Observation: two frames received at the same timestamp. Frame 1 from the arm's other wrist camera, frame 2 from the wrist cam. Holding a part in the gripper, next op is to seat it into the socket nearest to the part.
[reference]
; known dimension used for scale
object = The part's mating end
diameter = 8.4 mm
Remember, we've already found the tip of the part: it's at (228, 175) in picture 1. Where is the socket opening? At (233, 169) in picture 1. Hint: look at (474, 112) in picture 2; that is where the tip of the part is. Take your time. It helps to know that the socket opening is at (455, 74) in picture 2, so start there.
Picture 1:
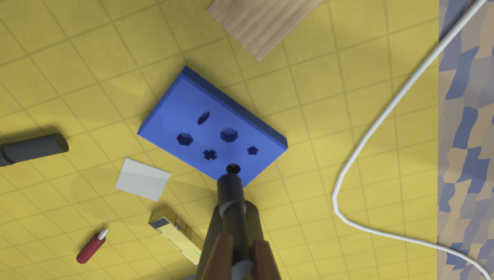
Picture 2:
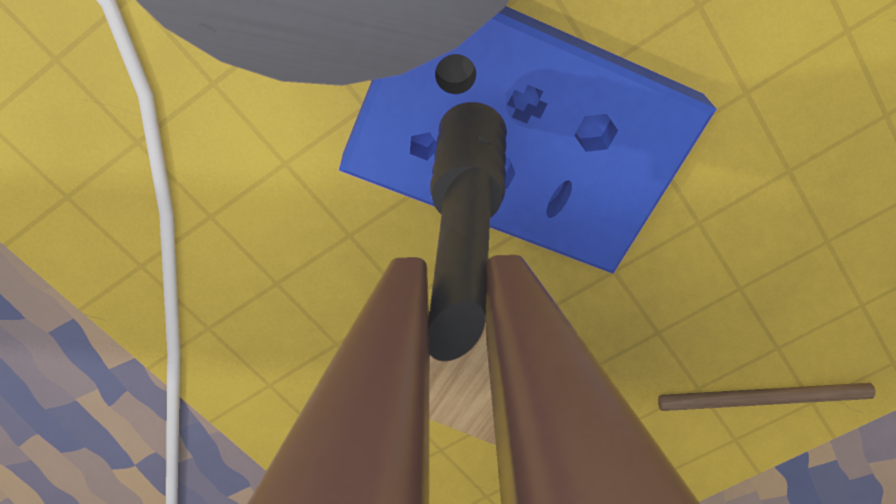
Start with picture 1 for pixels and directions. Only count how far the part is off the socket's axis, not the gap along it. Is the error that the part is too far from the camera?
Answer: No

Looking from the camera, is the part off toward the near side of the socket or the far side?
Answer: Near side

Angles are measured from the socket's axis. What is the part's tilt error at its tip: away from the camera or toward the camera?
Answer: The tip is off by 7.5° away from the camera.

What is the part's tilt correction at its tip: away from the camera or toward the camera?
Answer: The tip needs 7.5° toward the camera.

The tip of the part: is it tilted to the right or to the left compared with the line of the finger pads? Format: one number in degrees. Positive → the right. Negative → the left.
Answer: -5.0
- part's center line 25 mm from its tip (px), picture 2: (468, 176)
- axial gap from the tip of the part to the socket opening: 11.9 mm
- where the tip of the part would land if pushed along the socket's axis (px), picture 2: (471, 94)
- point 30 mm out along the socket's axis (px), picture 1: (231, 204)
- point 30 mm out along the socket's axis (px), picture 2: (459, 123)
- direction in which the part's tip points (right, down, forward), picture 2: [0.07, -0.63, 0.77]

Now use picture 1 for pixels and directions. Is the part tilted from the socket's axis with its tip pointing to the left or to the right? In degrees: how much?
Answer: left, 6.5°
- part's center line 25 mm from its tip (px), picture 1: (231, 202)
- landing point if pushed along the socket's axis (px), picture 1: (229, 162)

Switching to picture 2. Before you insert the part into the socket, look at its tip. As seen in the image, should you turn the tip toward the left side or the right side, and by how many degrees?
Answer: The left side, 5.8 degrees

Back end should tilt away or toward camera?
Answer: toward

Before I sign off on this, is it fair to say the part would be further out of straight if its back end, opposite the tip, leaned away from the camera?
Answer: Yes
